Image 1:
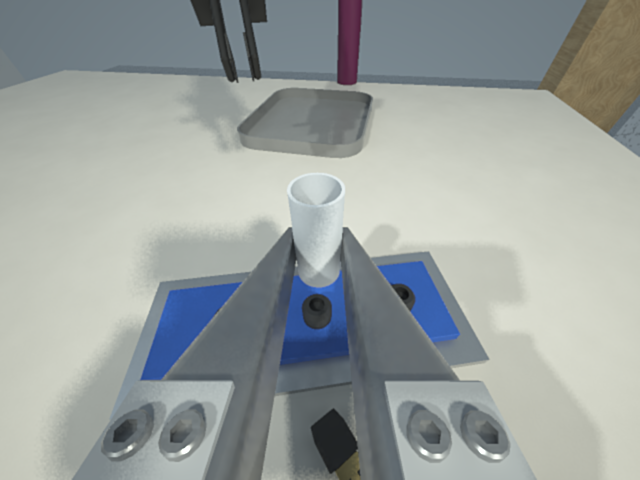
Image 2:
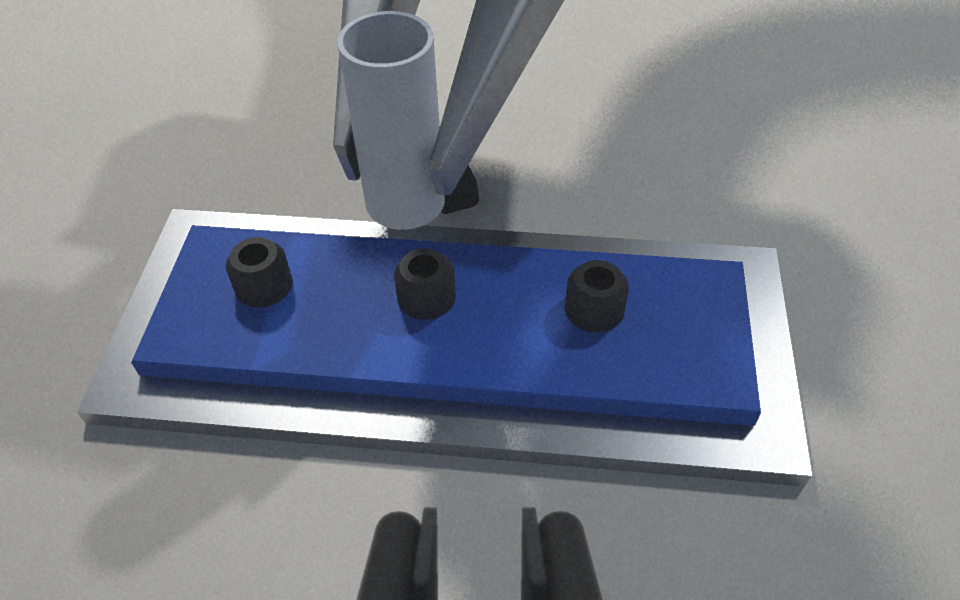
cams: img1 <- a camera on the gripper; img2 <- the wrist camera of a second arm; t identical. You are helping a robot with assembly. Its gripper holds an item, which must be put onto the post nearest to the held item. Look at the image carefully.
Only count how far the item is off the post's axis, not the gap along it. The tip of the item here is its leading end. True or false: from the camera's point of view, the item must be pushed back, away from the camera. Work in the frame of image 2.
True
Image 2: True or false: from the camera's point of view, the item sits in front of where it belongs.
True
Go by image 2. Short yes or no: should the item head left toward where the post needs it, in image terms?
No
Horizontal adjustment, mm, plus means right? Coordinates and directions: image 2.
2.8 mm
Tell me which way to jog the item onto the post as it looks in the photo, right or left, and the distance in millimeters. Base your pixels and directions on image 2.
Right, 2.8 millimeters
